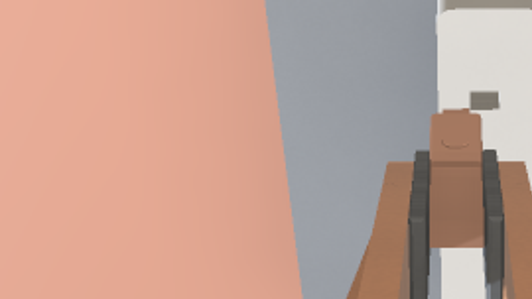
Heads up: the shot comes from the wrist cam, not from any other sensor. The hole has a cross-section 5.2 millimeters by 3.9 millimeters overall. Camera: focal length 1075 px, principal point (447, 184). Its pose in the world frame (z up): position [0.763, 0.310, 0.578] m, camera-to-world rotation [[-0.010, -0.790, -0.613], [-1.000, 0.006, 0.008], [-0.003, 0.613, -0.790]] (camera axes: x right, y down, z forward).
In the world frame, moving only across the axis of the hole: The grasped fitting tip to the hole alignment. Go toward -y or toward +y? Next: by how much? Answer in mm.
-y, 5.1 mm
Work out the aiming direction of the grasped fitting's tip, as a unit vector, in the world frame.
[0.00, 0.00, -1.00]
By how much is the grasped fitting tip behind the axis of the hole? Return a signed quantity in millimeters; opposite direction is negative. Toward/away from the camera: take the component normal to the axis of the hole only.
-2.0
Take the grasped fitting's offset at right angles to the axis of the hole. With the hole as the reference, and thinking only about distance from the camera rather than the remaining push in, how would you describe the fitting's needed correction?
Further from the camera
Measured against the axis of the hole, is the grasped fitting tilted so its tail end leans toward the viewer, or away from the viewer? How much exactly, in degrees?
0°
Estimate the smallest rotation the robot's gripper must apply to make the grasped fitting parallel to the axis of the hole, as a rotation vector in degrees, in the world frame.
[0, 0, 0]
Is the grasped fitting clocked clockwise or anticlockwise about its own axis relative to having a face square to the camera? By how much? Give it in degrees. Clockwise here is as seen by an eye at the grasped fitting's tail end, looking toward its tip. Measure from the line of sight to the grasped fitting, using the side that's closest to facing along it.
0°
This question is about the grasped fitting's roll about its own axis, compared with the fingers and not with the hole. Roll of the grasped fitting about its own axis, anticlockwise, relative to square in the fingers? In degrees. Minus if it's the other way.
0
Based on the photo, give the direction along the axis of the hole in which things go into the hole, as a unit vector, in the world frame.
[0.00, 0.00, -1.00]
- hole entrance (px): (484, 100)
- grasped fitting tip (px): (455, 116)
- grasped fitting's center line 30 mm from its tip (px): (456, 230)
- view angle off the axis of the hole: 33°
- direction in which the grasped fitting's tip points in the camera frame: [0.00, -0.61, 0.79]
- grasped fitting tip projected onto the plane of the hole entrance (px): (455, 91)
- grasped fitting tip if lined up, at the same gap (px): (485, 125)
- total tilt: 0°
